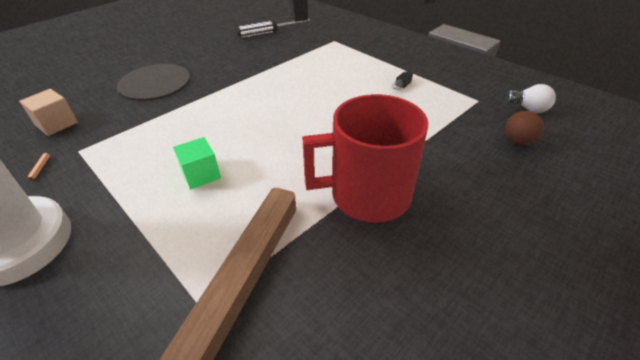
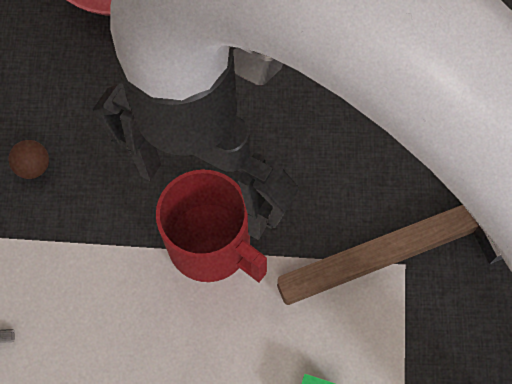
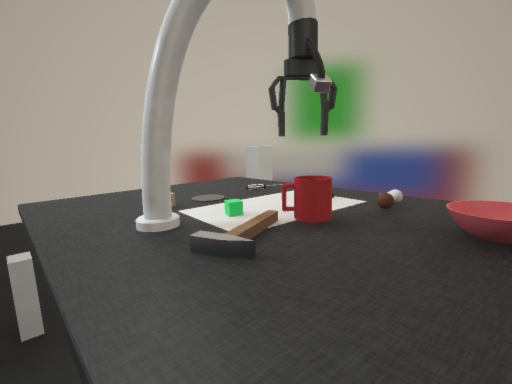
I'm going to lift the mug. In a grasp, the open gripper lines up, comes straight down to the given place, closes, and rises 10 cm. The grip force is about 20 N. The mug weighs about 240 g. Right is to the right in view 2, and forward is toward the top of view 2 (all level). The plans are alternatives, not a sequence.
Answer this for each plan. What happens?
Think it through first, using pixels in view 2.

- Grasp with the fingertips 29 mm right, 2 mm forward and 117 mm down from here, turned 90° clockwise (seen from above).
Open fingertips: (220, 280) and (268, 199)
Their height above the table: 65 mm
Way in: clear.
The fingers overlap it by 26 mm from their tips.
Width at the pads: 44 mm
Once gripped, the pads press on it head-on.
Weight: about 240 g
Center of mass: (210, 233), 33 mm horizontally from the middle of where it's gripped
The pads can hold that.
Answer: It's held firmly, and lifts cleanly.

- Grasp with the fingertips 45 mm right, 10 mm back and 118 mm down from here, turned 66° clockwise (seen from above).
Open fingertips: (257, 299) and (266, 206)
Their height above the table: 65 mm
Way in: clear.
The fingers overlap it by 14 mm from their tips.
Width at the pads: 17 mm
Once gripped, the pads press on it head-on.
Weight: about 240 g
Center of mass: (210, 233), 57 mm horizontally from the middle of where it's gripped
The pads can hold that.
Answer: It's held firmly, and lifts cleanly.

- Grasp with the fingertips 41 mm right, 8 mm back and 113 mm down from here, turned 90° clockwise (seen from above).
Open fingertips: (233, 290) and (281, 208)
Their height above the table: 69 mm
Way in: clear.
The fingers overlap it by 10 mm from their tips.
Width at the pads: 12 mm
Once gripped, the pads press on it head-on.
Weight: about 240 g
Center of mass: (210, 233), 53 mm horizontally from the middle of where it's gripped
The pads can hold that.
Answer: It's held firmly, and lifts cleanly.

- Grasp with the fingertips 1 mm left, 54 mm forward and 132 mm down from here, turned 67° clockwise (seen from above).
Open fingertips: (206, 236) and (219, 149)
Their height above the table: 51 mm
Way in: clear.
The fingers overlap it by 41 mm from their tips.
Width at the pads: 5 mm
Once gripped, the pads press on it head-on.
Weight: about 240 g
Center of mass: (210, 233), 43 mm horizontally from the middle of where it's gripped
The pads can hold that.
Answer: It's held firmly, and lifts cleanly.

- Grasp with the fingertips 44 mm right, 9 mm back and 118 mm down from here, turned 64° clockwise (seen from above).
Open fingertips: (256, 299) and (263, 205)
Their height above the table: 65 mm
Way in: clear.
The fingers overlap it by 14 mm from their tips.
Width at the pads: 19 mm
Once gripped, the pads press on it head-on.
Weight: about 240 g
Center of mass: (210, 233), 57 mm horizontally from the middle of where it's gripped
The pads can hold that.
Answer: It's held firmly, and lifts cleanly.

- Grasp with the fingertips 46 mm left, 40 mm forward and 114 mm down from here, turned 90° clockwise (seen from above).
Open fingertips: (138, 239) and (188, 161)
Their height above the table: 68 mm
Way in: clear.
The fingers overlap it by 23 mm from their tips.
They only catch its edge, so the first finger pushes it aside.
Answer: A finger catches its edge, and pushes it aside.

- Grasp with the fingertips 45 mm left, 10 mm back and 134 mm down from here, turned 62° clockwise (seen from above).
Open fingertips: (163, 303) and (168, 212)
Their height above the table: 49 mm
Way in: a finger hits the mug at (160, 197).
Answer: A finger hits the mug on the way in.

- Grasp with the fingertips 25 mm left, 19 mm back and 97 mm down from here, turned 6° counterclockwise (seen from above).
Open fingertips: (138, 237) and (228, 275)
Their height above the table: 85 mm
Way in: clear.
The fingers overlap it by 6 mm from their tips.
They meet a corner or a slope.
That's too steep for friction to hold.
Answer: It slips out as the fingers close.
